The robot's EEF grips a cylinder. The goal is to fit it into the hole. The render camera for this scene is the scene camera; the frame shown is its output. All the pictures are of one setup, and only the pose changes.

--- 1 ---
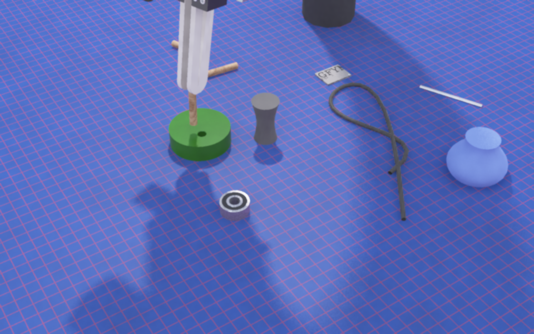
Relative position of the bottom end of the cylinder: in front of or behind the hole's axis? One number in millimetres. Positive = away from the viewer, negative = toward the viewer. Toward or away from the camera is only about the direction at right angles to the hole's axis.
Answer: 4
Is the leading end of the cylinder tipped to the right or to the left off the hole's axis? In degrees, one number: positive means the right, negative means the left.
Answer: -1.9

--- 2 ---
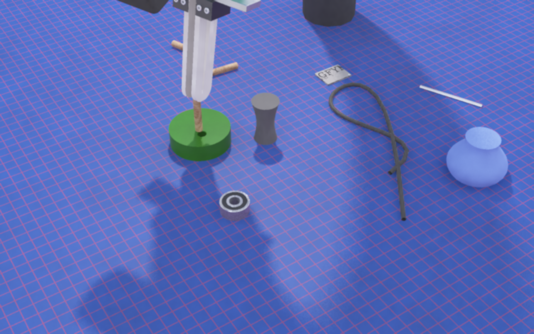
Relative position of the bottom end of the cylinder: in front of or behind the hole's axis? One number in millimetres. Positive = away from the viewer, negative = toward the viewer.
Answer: 6
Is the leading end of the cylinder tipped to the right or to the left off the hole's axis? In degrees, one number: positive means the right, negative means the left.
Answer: 0.0

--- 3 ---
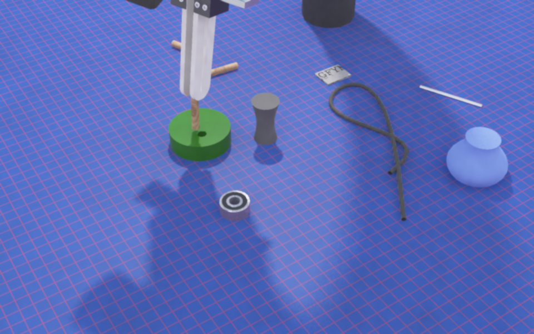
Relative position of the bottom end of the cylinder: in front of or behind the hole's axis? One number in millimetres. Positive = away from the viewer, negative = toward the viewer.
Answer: 4
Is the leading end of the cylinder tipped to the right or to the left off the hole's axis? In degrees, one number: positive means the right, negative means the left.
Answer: -2.2

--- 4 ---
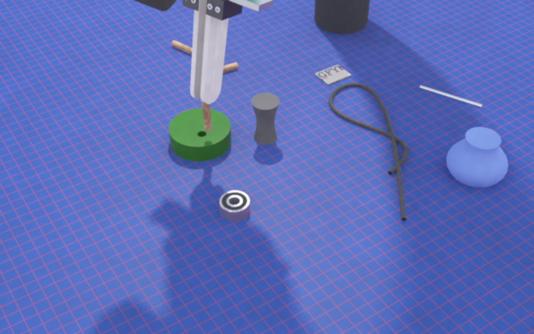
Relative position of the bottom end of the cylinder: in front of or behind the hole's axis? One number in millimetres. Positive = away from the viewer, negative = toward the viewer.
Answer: -8
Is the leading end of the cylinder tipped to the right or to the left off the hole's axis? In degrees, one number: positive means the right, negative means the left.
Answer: 1.4

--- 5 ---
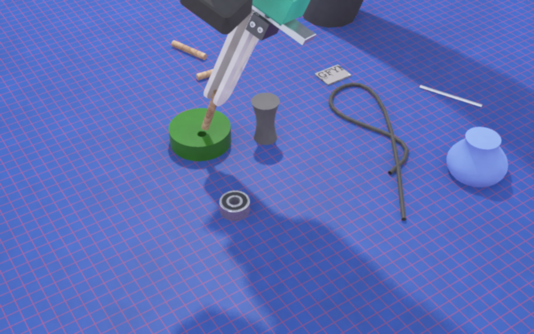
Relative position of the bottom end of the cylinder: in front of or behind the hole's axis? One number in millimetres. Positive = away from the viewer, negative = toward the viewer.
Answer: 1
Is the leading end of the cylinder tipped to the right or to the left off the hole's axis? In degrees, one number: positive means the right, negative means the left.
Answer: -15.8

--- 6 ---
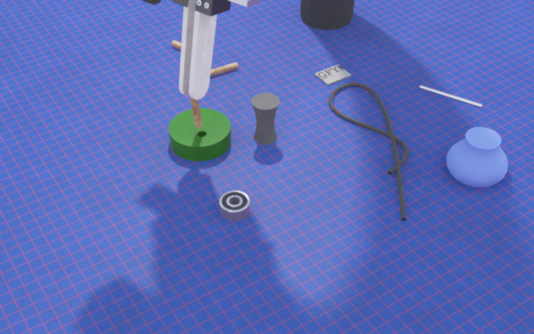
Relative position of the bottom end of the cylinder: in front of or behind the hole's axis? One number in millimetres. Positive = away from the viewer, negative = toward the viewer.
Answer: 3
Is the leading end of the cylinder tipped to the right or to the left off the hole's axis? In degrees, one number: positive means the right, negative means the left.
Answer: 3.9

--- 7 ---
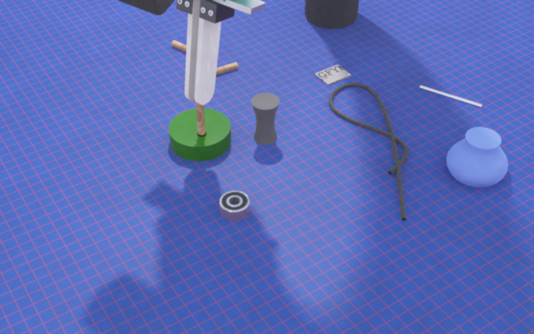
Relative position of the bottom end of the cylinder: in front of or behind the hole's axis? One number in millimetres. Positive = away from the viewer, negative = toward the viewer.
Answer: 0
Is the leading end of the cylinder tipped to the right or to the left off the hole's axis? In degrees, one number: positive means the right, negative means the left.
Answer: 0.0

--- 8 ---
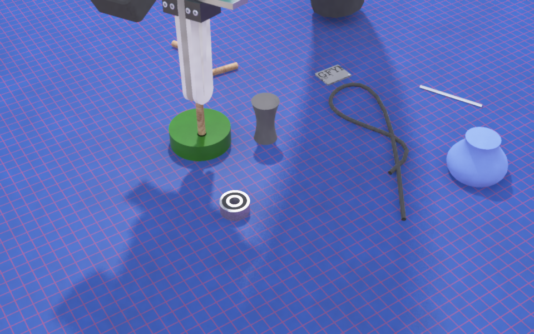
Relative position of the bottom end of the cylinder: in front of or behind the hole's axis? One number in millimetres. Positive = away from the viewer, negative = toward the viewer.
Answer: 0
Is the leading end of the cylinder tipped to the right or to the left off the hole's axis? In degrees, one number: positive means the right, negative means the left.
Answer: 0.4
